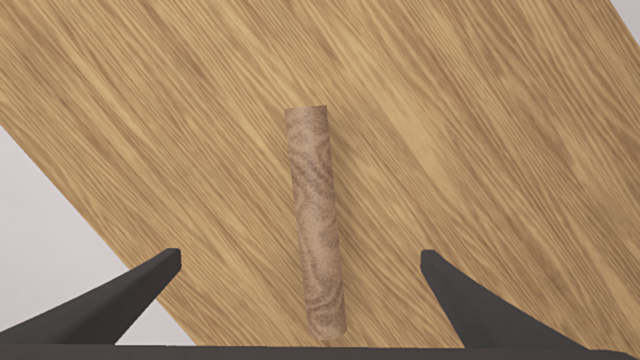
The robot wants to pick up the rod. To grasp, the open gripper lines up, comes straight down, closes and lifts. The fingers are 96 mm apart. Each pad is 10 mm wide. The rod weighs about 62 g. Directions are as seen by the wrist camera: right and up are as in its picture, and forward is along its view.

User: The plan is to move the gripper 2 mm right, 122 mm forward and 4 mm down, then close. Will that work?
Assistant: Yes
